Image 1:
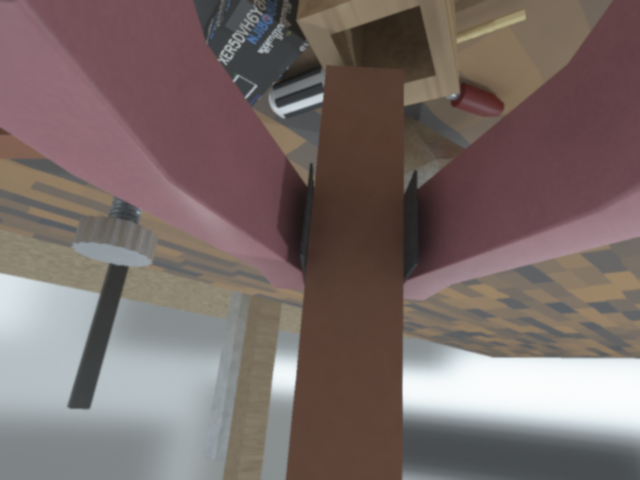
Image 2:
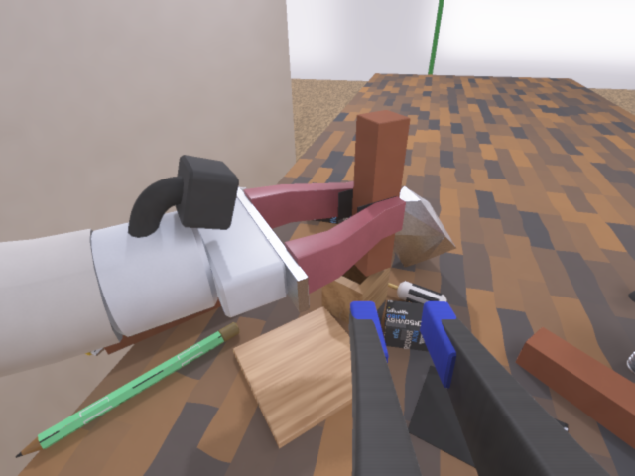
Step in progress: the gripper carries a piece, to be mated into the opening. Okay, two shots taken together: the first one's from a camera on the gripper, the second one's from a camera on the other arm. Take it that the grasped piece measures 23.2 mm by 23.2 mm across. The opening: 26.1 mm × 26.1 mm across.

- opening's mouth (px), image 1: (385, 56)
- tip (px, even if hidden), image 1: (361, 93)
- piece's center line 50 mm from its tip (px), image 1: (353, 235)
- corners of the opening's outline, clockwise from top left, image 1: (329, 34), (419, 5), (436, 75), (359, 94)
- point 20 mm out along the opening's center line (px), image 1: (383, 108)
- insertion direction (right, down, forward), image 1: [0.08, -0.93, 0.36]
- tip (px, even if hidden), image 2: (370, 264)
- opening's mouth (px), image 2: (355, 269)
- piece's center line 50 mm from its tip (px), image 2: (374, 210)
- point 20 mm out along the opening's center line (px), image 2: (356, 250)
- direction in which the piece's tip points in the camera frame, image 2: [0.02, 0.82, 0.57]
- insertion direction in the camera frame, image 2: [0.02, 0.82, 0.57]
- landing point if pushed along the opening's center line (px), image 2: (369, 270)
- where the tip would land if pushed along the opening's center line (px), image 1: (362, 78)
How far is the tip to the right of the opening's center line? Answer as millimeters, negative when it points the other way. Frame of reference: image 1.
-7
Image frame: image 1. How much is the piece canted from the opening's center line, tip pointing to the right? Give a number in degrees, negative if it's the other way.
0
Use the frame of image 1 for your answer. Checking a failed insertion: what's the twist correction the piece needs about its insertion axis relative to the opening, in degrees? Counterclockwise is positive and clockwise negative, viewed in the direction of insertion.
25°
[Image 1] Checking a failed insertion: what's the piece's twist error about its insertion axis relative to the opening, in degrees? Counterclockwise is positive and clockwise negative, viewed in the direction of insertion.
-25°
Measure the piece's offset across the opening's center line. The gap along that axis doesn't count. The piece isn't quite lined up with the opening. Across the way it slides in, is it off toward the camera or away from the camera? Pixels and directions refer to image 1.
away
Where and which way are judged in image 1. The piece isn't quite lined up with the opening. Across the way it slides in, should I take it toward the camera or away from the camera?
toward
